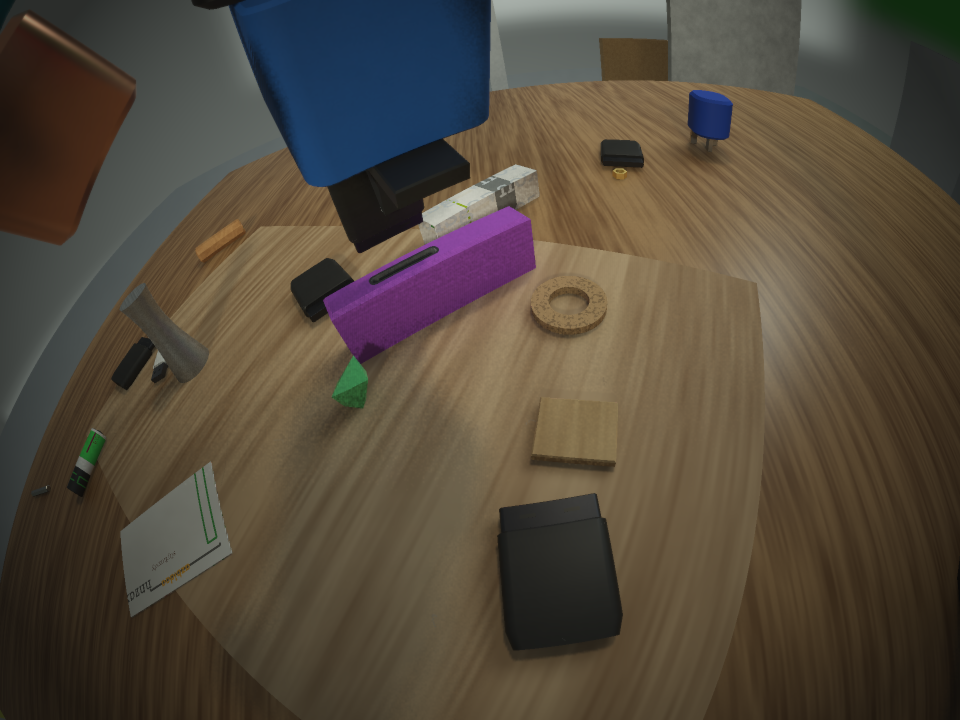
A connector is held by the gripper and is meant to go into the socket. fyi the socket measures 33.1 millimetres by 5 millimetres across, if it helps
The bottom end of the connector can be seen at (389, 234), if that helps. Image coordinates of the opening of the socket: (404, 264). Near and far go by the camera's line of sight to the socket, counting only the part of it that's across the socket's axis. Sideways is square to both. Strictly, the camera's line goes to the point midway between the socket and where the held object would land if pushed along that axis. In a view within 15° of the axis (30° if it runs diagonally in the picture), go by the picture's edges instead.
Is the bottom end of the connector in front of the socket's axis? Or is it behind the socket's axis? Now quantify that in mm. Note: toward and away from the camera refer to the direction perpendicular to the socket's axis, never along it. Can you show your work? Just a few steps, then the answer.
Lower end at (389, 234), socket at (404, 264)
Gap along the axis ≈ 14.6 mm
Pushed straight in, it lands at (399, 260)
Its miss has a component of 6.0 px away from the viewer
Scale that way ≈ 1.15 px/mm
Offset = 6.0 / 1.15 = 5.2 mm
Final answer: Behind, 5.2 mm

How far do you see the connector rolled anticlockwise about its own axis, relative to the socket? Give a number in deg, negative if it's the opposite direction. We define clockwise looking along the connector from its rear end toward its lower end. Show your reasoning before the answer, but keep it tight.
Across its lower end, its midline runs from (357, 251) to (422, 218)
Matched to the socket, that would run from (356, 251) to (422, 219)
So it's rolled about 1° anticlockwise
Final answer: 1

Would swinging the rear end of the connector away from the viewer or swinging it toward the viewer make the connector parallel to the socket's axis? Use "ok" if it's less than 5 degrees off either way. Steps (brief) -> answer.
Lower end at (389, 234)
10 mm back along its center line: (385, 219)
If it were straight, that would be at (382, 215)
The difference has a component of 3.1 px toward the viewer
At about 0.98 px/mm, that's 3.1 / 0.98 = 3.2 mm
Its rear end leans asin(3.2 / 10) = 19° that way, so its lower end points away from the viewer
Final answer: Away
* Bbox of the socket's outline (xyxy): [371, 247, 436, 283]
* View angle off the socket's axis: 57 degrees
